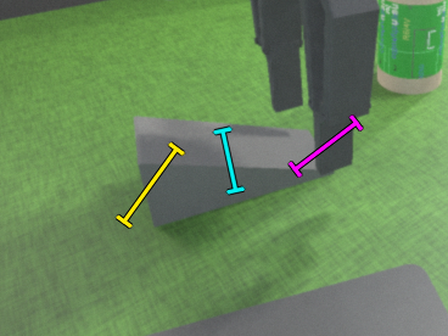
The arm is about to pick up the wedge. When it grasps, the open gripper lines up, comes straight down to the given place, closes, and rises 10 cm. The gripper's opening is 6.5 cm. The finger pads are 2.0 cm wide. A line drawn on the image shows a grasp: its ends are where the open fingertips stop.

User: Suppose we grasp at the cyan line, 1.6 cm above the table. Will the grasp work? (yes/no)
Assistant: yes
